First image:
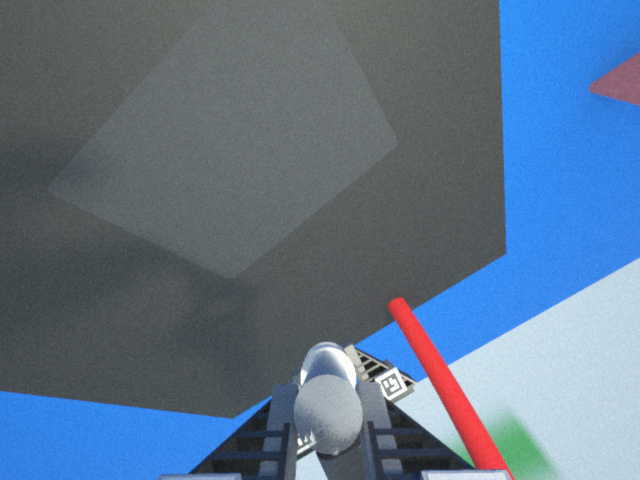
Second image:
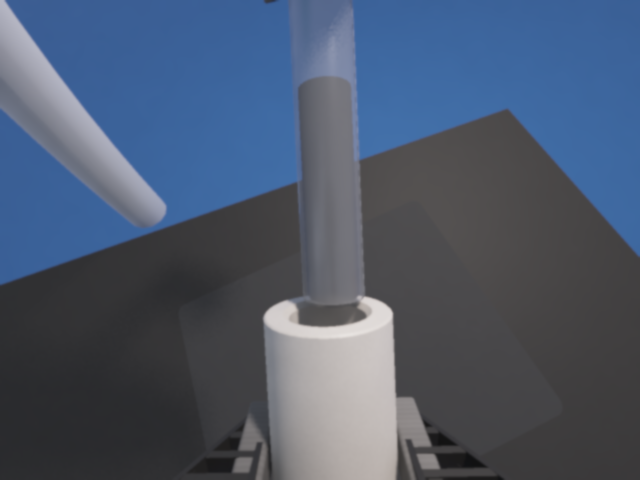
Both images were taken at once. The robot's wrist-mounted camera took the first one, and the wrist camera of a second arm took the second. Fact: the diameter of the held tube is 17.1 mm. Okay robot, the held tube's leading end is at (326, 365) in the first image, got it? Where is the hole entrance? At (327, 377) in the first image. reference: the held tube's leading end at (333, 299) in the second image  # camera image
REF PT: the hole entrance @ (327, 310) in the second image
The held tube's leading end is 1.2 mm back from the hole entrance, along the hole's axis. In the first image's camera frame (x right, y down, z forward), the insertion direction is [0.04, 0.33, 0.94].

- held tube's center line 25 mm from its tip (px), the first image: (326, 371)
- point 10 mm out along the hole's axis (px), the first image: (328, 379)
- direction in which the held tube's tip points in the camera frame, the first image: [0.04, 0.33, 0.94]
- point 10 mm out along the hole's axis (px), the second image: (325, 272)
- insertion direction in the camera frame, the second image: [0.05, 1.00, 0.04]
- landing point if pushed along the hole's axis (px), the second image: (334, 303)
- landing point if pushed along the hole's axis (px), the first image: (326, 365)
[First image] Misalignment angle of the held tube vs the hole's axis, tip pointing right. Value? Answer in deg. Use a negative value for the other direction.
0
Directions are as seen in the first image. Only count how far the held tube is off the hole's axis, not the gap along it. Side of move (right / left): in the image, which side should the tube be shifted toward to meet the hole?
Right
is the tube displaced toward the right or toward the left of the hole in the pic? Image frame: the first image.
toward the left
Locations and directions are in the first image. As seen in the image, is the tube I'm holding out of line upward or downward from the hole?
upward
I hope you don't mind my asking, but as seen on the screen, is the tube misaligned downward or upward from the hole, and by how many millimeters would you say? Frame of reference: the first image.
Upward, 6 mm
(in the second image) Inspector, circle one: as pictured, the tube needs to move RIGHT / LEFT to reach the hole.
Left
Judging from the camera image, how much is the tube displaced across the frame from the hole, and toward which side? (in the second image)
2 mm toward the right
